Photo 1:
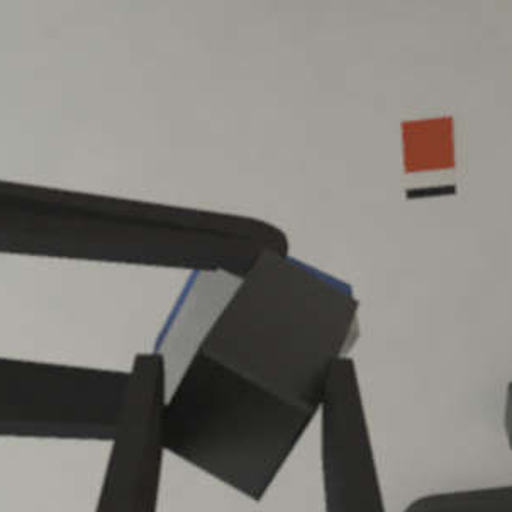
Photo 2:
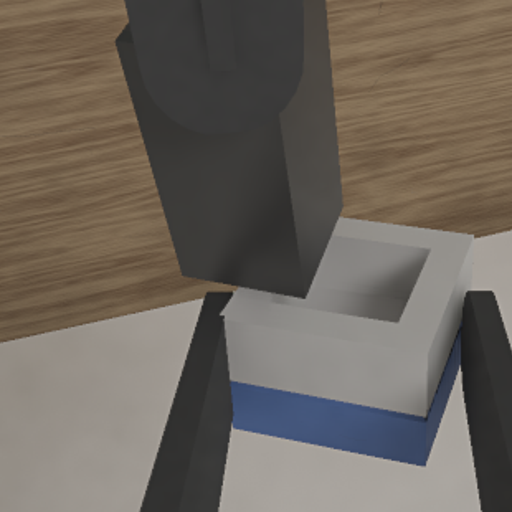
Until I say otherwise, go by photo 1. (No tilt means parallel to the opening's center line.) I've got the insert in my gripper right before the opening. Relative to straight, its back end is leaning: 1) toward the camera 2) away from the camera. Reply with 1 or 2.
1
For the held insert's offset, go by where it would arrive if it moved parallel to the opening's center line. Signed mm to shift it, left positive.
8 mm
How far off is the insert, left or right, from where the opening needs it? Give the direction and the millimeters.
8 mm right
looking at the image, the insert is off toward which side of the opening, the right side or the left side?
the right side
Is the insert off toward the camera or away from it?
toward
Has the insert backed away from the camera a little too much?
No
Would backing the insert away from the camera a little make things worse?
No
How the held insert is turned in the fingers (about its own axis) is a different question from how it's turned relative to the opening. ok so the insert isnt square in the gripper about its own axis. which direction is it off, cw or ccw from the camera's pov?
cw
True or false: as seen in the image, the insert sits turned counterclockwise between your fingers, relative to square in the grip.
False
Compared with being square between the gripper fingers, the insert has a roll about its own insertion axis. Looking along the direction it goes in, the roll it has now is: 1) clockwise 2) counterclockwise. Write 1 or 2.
1
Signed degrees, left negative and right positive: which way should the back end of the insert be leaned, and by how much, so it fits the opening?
+13°
